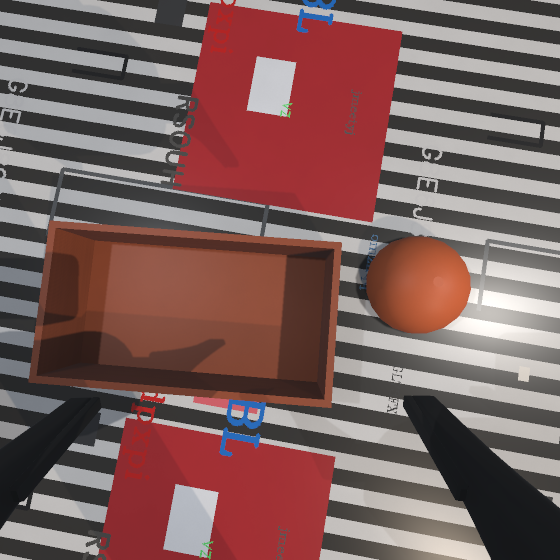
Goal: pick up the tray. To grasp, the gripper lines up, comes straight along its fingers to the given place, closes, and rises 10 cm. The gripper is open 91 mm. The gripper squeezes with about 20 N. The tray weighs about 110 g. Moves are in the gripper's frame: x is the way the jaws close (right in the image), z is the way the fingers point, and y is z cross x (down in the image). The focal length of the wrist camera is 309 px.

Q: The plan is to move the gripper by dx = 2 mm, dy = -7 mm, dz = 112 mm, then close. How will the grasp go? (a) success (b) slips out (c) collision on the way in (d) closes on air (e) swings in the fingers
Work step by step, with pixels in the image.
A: Open fingertips: (200, 279) and (341, 277)
Their height above the table: 12 mm
Way in: clear.
The fingers overlap it by 29 mm from their tips.
Width at the pads: 3 mm
Once gripped, the pads press on it head-on.
Weight: about 110 g
Center of mass: (199, 310)
The pads can hold that.
Answer: a

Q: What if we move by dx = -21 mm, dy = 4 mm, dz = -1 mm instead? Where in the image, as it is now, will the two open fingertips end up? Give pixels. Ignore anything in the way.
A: (33, 416) and (333, 415)

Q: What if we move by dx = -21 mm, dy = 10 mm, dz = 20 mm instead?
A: (79, 390) and (322, 388)

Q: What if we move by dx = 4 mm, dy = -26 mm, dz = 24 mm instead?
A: (138, 294) and (397, 292)

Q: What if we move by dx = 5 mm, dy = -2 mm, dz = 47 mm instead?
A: (171, 329) and (375, 327)
